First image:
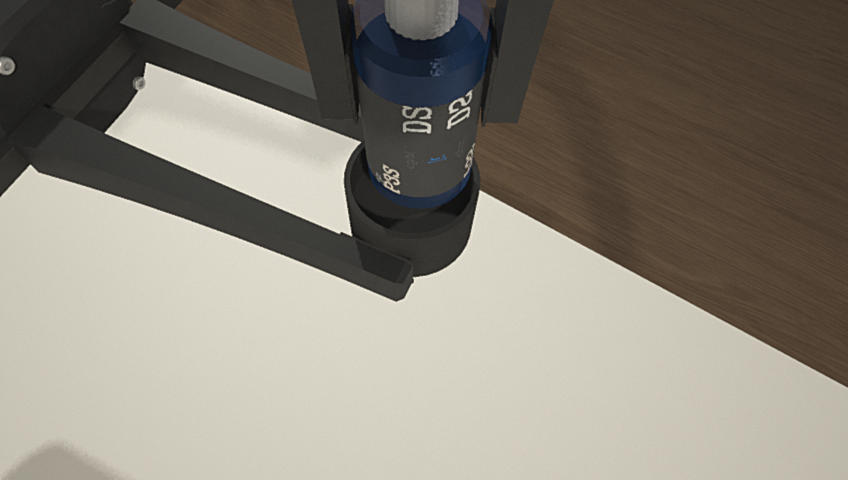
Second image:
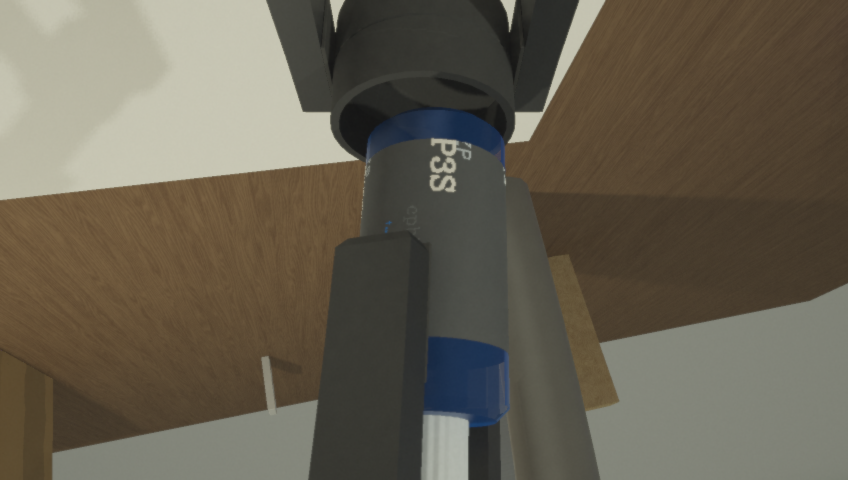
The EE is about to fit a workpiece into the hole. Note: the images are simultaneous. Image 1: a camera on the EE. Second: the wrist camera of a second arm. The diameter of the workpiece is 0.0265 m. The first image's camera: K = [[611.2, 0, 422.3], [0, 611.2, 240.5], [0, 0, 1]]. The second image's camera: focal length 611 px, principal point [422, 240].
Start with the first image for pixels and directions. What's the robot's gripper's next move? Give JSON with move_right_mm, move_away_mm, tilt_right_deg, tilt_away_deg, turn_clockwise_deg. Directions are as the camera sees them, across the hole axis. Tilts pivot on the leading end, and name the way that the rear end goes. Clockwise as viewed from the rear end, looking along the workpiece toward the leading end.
{"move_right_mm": -1.8, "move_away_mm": -2.1, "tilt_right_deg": 1, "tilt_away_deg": 2, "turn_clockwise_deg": 0}
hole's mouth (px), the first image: [412, 178]
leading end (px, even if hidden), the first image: [419, 167]
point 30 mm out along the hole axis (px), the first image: [414, 103]
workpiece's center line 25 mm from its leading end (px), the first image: [420, 107]
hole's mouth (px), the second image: [422, 129]
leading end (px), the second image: [436, 140]
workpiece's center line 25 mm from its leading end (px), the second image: [432, 260]
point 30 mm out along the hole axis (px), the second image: [422, 274]
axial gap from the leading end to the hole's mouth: 2 mm
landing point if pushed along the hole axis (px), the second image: [436, 131]
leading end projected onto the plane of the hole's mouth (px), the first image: [419, 172]
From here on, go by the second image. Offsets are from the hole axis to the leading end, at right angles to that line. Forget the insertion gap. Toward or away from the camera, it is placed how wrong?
Too far away from the camera
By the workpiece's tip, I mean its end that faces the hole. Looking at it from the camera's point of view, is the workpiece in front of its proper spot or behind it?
behind
